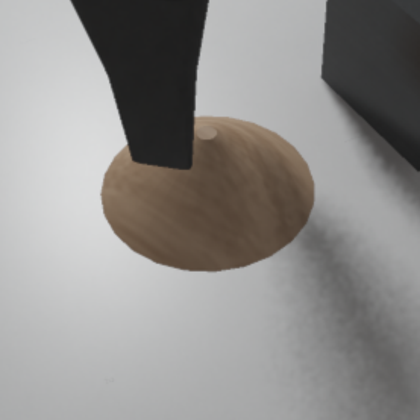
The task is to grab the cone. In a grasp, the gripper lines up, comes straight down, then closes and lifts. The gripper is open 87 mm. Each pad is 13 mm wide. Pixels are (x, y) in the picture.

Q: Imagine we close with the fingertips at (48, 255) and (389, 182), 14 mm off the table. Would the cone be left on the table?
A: Yes
